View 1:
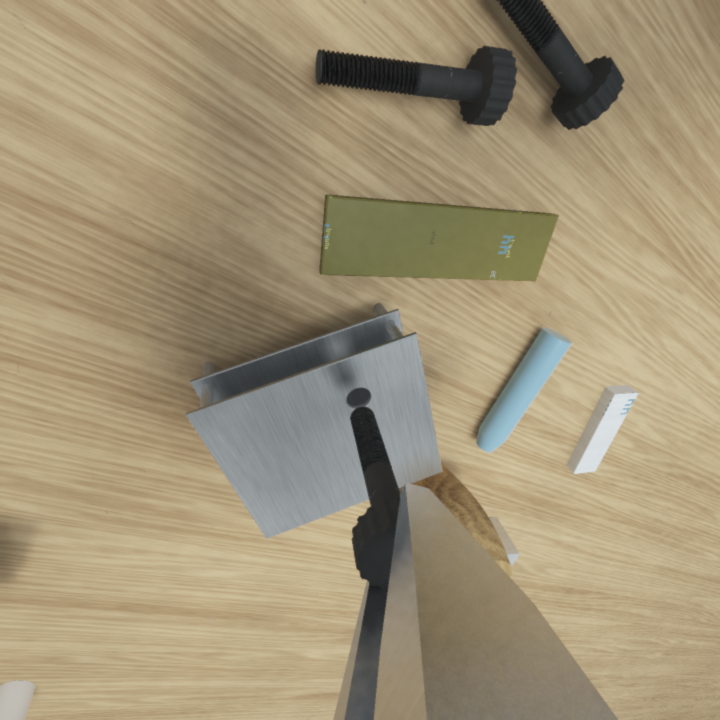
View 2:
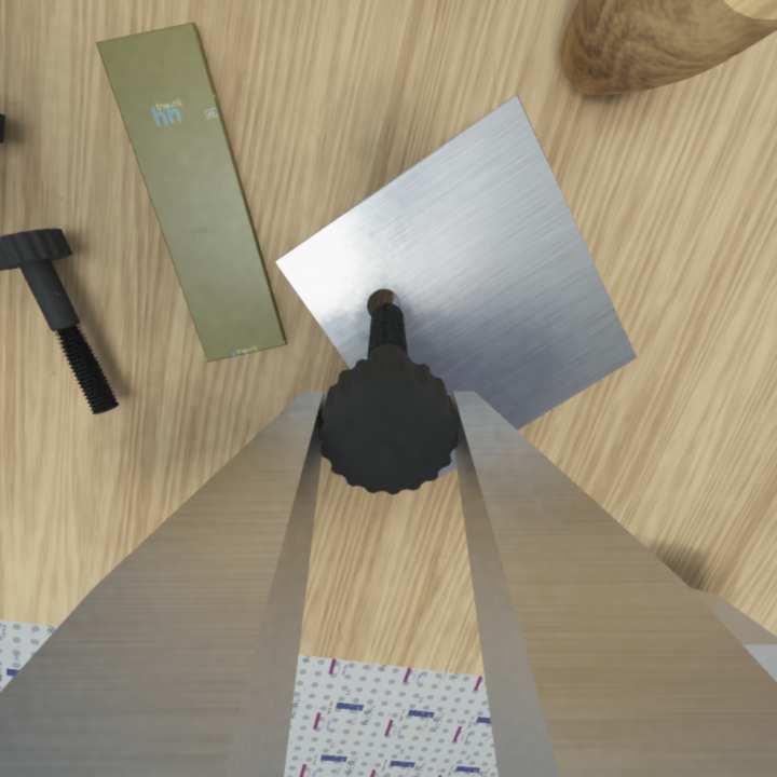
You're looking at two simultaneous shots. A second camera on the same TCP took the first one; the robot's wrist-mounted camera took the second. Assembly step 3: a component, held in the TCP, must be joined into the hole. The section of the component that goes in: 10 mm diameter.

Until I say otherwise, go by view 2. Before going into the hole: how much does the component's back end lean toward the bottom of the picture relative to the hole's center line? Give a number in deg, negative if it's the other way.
8
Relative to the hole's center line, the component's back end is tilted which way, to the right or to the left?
Left
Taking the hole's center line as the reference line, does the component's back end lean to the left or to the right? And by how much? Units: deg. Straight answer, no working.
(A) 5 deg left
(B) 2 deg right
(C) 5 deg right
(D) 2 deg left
A
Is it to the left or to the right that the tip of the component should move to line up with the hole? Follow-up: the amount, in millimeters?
0 mm
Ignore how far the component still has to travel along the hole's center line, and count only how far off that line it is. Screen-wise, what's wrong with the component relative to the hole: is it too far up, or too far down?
It's too far down on the screen.
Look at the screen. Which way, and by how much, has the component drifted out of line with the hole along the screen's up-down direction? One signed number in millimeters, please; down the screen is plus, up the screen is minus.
+2 mm
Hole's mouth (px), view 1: (358, 398)
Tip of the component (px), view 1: (362, 416)
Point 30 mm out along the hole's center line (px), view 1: (379, 447)
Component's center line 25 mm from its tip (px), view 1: (373, 456)
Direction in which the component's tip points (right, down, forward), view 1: [-0.15, -0.42, 0.89]
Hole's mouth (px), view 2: (383, 305)
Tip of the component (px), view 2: (387, 318)
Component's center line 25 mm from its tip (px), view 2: (387, 348)
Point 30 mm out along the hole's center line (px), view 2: (392, 322)
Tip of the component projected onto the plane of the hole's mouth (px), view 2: (384, 311)
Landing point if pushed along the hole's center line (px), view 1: (354, 398)
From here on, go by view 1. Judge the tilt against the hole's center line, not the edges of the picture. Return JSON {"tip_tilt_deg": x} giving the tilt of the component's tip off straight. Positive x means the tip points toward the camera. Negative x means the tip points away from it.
{"tip_tilt_deg": -8}
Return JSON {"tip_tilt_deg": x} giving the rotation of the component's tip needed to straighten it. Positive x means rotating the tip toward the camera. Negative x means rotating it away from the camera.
{"tip_tilt_deg": 8}
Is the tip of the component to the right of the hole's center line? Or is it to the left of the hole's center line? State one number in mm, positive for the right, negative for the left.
-2
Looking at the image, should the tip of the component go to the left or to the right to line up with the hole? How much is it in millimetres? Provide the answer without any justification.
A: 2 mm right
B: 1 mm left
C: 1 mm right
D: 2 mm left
A
